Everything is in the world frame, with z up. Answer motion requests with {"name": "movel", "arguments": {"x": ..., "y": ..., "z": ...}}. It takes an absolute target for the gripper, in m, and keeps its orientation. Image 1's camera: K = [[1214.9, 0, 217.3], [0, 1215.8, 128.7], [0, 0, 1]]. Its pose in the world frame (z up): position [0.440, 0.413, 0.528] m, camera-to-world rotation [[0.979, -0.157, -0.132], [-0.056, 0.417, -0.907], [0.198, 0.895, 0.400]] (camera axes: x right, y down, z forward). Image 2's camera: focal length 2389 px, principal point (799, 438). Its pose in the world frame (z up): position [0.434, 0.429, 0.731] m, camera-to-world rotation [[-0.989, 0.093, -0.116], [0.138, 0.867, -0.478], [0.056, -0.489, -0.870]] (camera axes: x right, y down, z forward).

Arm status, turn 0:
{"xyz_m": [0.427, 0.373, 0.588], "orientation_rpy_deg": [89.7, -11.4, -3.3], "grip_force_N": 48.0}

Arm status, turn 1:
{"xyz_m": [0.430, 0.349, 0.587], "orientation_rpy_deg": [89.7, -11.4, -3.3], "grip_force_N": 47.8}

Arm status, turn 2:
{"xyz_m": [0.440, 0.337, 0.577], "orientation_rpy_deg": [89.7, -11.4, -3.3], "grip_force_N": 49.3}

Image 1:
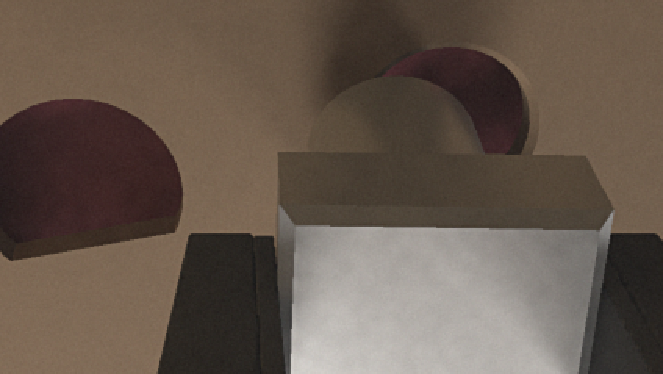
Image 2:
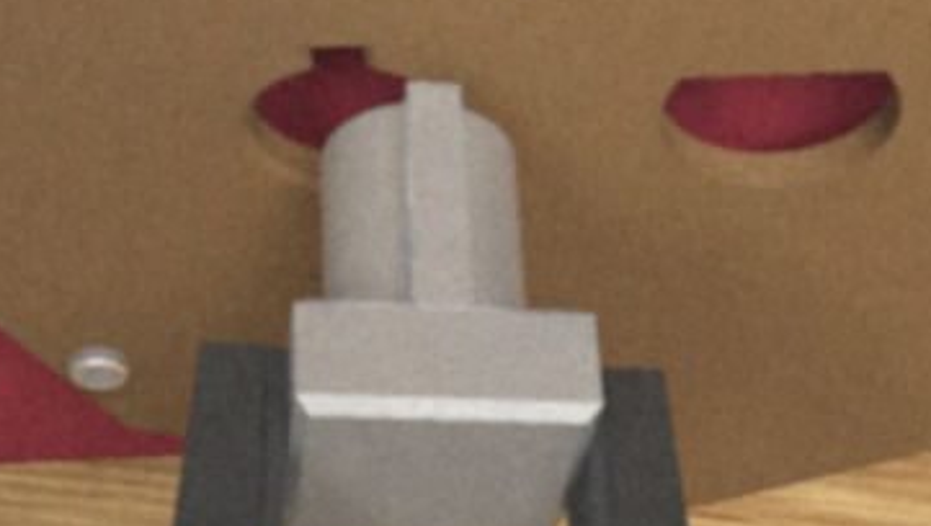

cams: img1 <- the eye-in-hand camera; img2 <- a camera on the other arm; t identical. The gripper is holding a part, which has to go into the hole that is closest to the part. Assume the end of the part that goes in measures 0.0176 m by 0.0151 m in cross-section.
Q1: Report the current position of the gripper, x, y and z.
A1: [0.440, 0.337, 0.577]
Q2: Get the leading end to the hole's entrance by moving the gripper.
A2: {"name": "movel", "arguments": {"x": 0.445, "y": 0.333, "z": 0.577}}
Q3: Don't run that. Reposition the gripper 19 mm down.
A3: {"name": "movel", "arguments": {"x": 0.440, "y": 0.337, "z": 0.558}}
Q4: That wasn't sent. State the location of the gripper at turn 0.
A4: [0.427, 0.373, 0.588]
